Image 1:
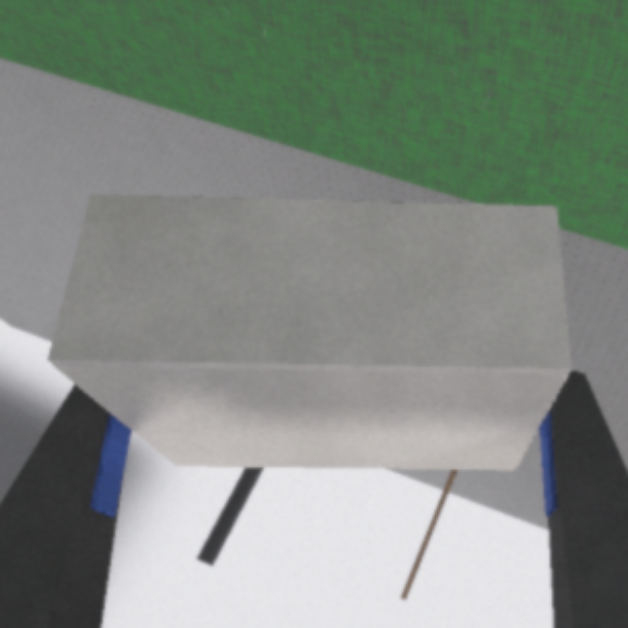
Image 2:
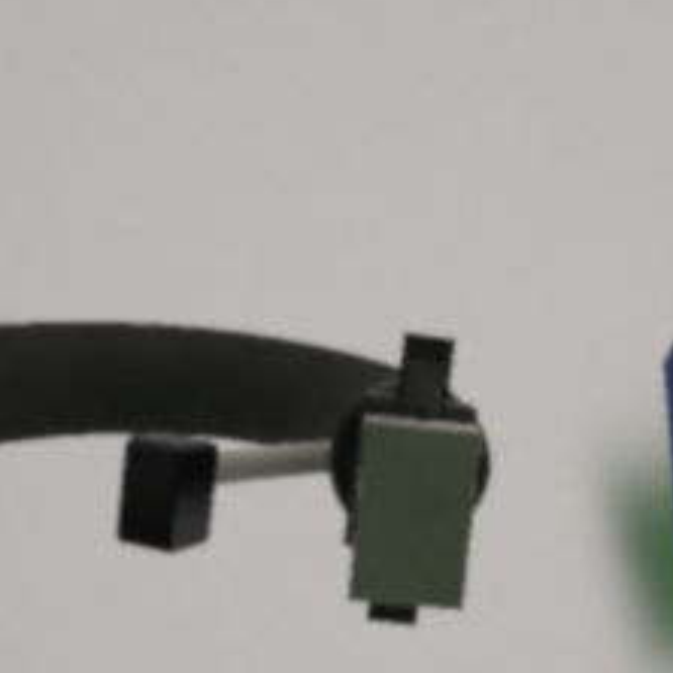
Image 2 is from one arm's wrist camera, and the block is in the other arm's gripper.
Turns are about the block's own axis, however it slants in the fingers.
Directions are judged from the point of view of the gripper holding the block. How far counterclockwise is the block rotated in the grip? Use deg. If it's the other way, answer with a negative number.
-2
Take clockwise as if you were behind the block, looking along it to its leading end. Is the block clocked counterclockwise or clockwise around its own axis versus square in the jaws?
Clockwise
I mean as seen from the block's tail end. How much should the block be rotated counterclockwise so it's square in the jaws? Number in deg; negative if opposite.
2
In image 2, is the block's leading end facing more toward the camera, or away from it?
Toward
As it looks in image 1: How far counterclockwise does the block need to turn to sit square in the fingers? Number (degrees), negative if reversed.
2
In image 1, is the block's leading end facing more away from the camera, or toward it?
Away
